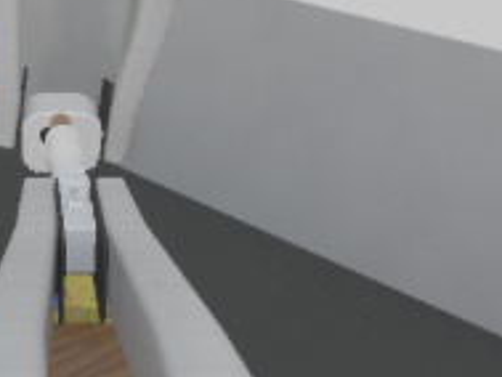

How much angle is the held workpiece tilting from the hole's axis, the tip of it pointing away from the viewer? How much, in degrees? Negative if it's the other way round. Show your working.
If it were straight, the held workpiece would be seen about 27° from end-on
It's seen about 27° from end-on
Its rear end leans 27 - 27 = 0°
=> 0
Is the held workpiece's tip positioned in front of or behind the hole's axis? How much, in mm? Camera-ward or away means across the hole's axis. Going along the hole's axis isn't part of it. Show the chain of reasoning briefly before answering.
Tip at (60, 122), hole at (49, 135)
Gap along the axis ≈ 10.9 mm
Pushed straight in, it lands at (58, 107)
Its miss has a component of 27.3 px toward the viewer
Scale that way ≈ 2.67 px/mm
Offset = 27.3 / 2.67 = 10.2 mm
=> 10.2 mm in front
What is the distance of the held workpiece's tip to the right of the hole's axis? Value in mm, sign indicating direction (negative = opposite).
4.0
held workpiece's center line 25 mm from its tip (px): (66, 161)
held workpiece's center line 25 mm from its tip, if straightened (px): (66, 161)
